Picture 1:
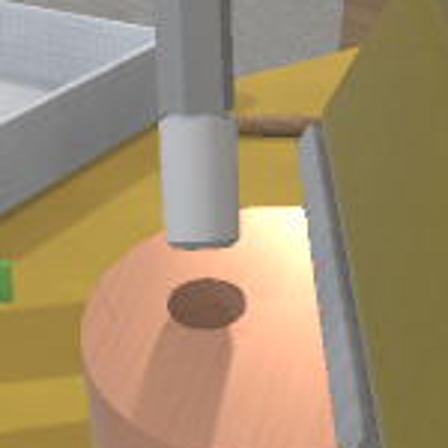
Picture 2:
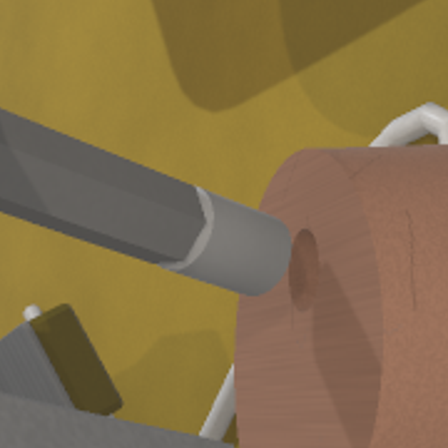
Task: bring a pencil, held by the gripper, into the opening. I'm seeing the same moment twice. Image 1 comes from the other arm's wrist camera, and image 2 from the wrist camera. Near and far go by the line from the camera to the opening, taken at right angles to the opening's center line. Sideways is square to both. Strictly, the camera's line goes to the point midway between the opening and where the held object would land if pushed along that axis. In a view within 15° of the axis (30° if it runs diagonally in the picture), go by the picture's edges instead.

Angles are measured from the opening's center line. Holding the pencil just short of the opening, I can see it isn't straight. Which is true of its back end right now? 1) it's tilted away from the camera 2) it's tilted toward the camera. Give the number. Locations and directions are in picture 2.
2
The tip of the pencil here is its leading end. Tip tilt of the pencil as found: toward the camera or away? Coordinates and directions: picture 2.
As found, the tip is tilted 31° away from the camera.
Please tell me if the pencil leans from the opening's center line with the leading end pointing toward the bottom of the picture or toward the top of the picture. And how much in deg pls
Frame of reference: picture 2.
13° down
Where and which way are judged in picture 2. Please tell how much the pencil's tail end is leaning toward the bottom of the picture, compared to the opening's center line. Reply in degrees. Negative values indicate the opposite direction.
-13
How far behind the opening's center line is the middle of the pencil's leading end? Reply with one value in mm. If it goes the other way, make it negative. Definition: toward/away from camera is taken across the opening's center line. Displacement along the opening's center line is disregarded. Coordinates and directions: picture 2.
-2.8
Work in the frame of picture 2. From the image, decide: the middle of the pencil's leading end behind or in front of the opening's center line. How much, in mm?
2.8 mm in front
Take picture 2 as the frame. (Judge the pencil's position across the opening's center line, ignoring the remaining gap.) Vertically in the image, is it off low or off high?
High
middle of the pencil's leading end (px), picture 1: (203, 247)
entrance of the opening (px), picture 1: (207, 303)
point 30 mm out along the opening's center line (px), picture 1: (198, 71)
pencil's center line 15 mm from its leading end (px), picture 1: (197, 109)
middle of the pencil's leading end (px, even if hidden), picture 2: (265, 258)
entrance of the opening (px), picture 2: (303, 270)
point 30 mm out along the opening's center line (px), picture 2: (33, 274)
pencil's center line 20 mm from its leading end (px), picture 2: (137, 212)
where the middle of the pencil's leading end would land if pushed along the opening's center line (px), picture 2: (313, 256)
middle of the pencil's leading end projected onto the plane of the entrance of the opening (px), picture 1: (204, 285)
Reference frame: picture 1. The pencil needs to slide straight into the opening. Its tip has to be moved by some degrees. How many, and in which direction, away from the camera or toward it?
33 degrees, away from the camera.
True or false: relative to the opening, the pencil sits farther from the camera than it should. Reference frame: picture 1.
True
